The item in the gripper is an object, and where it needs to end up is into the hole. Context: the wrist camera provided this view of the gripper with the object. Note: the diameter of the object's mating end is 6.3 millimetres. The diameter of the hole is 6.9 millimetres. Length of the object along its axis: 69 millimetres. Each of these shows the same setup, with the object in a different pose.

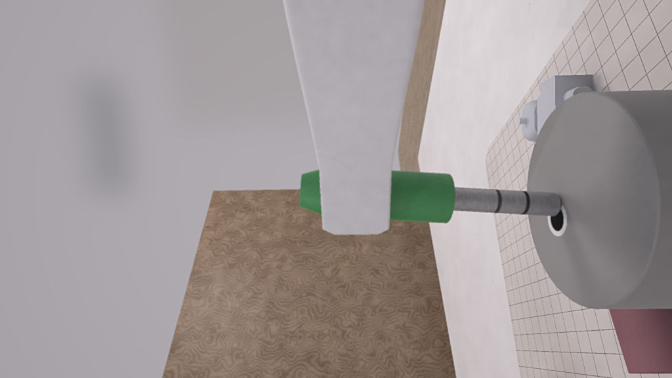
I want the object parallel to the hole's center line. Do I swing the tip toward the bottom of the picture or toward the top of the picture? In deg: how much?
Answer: 4° up
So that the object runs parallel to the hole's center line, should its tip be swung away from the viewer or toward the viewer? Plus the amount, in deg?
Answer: 4° toward

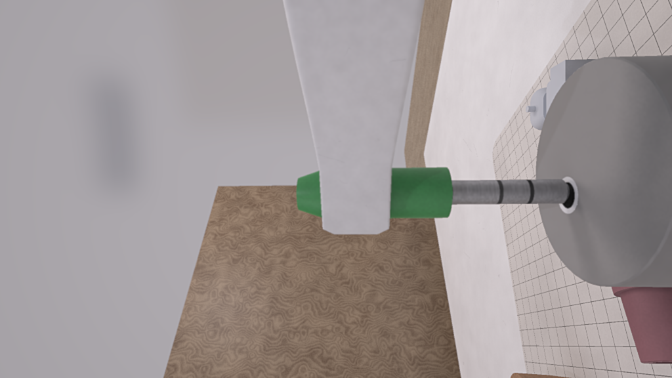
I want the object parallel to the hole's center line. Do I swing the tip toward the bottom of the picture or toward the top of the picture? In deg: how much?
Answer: 0°
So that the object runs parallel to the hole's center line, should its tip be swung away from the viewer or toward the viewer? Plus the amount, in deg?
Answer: 0°

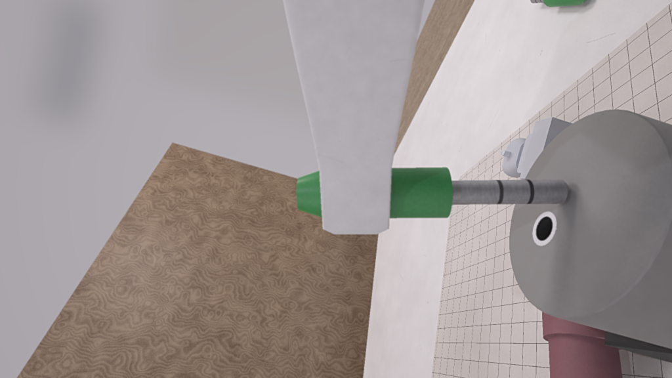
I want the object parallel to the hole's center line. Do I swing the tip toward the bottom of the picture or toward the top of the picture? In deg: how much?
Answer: 17° down
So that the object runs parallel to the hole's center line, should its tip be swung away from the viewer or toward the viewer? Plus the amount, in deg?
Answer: 6° away

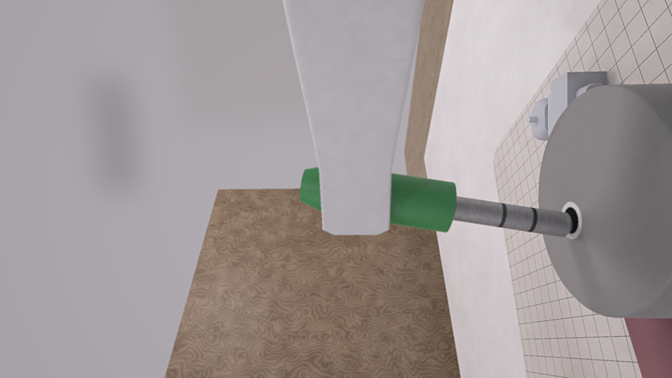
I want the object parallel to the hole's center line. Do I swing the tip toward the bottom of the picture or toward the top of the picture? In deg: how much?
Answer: 9° up
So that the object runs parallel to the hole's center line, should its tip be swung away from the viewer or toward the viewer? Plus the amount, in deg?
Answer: 0°

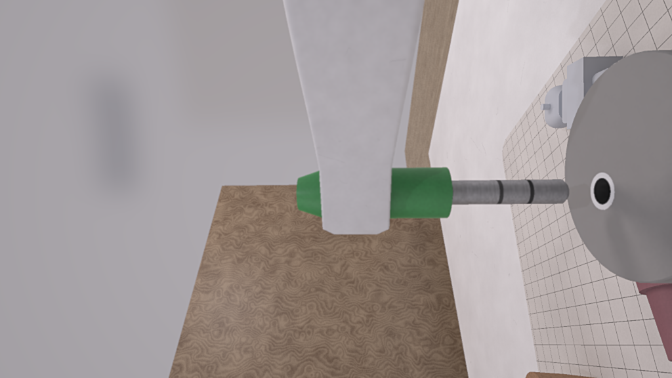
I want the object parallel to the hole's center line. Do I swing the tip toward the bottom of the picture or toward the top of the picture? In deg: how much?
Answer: 0°
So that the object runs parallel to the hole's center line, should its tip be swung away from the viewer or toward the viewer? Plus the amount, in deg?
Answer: 0°

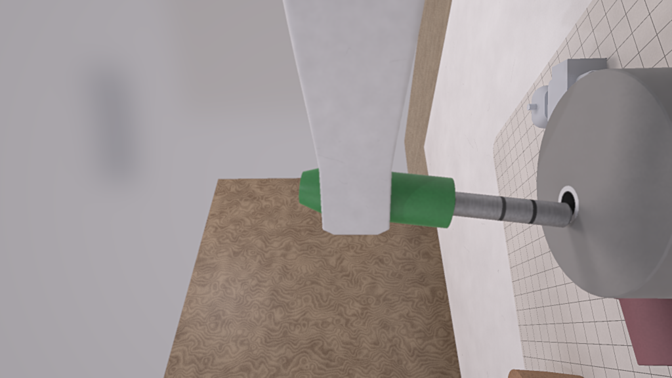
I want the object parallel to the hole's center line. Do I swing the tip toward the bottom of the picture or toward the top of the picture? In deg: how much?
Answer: 7° up
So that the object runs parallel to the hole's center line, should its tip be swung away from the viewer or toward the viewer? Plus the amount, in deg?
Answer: 0°

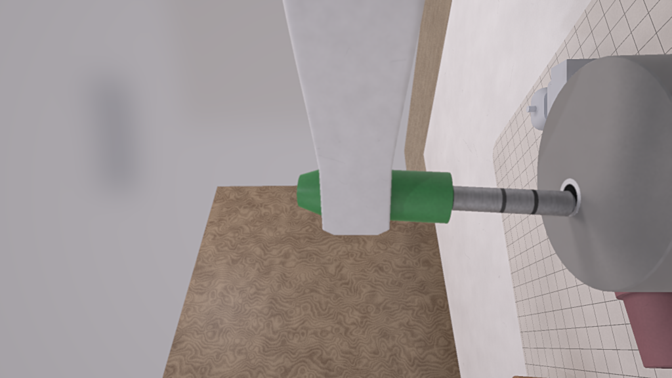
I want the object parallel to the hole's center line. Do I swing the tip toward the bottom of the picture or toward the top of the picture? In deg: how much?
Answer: 3° up
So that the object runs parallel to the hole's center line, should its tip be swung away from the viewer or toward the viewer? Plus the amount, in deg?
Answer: 3° away

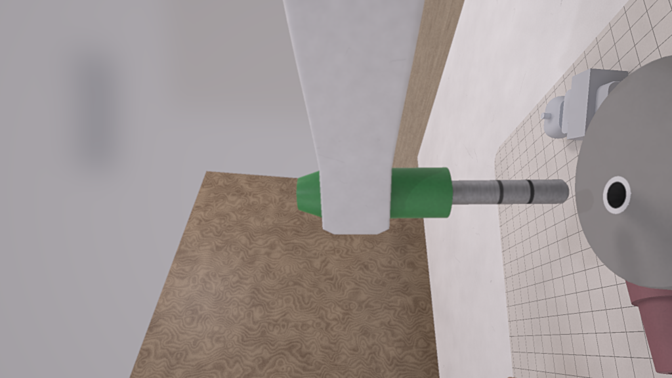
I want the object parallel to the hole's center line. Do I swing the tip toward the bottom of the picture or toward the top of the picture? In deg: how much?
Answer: 5° down
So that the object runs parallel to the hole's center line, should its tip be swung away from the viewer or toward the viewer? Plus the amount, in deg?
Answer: 2° away
